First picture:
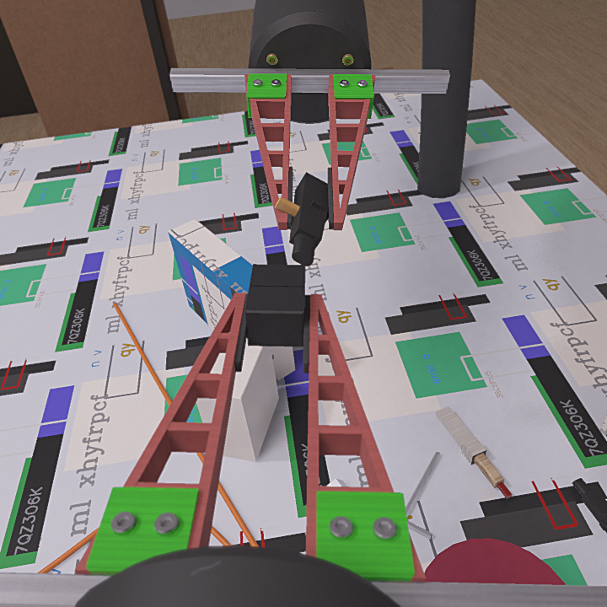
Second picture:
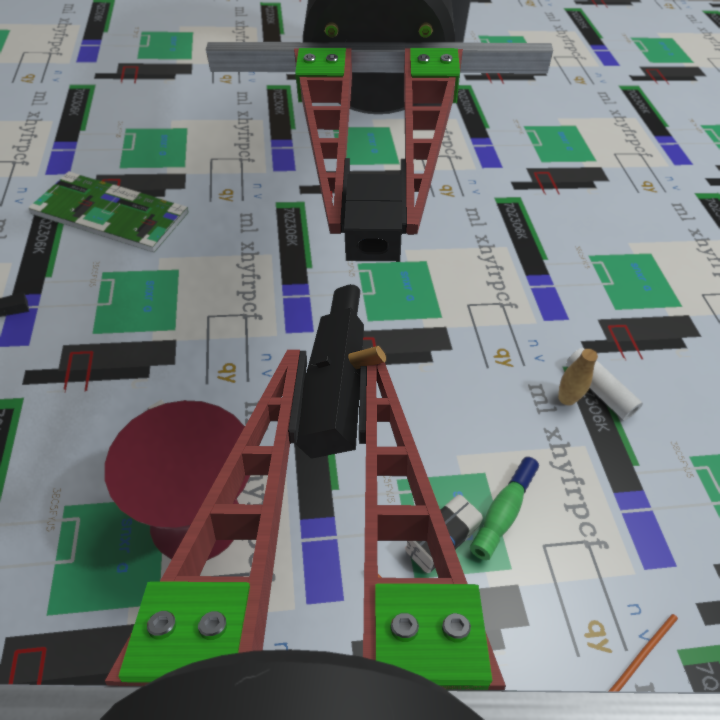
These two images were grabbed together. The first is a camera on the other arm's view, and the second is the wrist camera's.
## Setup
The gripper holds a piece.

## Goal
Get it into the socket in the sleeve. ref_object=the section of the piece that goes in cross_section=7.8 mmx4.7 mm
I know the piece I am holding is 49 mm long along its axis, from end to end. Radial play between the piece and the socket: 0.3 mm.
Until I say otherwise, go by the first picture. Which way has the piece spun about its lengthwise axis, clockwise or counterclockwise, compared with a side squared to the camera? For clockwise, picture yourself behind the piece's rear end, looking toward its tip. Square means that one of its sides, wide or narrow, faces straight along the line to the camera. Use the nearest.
Counterclockwise
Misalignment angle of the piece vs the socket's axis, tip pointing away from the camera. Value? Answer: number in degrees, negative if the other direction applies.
+3
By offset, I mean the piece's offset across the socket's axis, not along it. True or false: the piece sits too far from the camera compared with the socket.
True
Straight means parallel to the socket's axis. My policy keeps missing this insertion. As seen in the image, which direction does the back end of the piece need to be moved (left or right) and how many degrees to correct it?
Left, 4 degrees
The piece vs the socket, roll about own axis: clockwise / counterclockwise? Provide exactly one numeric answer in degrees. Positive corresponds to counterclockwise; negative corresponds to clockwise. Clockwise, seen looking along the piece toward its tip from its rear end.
+28
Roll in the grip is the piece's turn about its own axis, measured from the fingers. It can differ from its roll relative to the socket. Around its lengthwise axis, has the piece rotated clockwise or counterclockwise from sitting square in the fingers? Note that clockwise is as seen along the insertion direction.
Counterclockwise
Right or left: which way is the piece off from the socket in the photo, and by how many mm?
Right, 6.9 mm
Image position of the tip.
(302, 259)
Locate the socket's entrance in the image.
(279, 281)
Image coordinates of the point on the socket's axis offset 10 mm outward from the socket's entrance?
(281, 263)
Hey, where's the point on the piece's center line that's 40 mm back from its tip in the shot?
(312, 199)
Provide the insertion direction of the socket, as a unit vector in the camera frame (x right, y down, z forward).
[-0.02, 0.60, -0.80]
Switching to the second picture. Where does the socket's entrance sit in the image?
(372, 246)
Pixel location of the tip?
(347, 291)
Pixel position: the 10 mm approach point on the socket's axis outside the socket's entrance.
(372, 272)
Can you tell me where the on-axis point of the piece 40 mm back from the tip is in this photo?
(327, 412)
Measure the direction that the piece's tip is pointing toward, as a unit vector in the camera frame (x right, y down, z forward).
[0.10, -0.78, 0.62]
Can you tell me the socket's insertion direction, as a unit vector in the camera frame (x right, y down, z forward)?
[0.03, -0.82, 0.58]
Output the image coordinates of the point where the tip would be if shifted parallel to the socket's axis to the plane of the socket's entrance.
(349, 250)
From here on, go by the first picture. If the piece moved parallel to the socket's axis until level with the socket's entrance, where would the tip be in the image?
(301, 285)
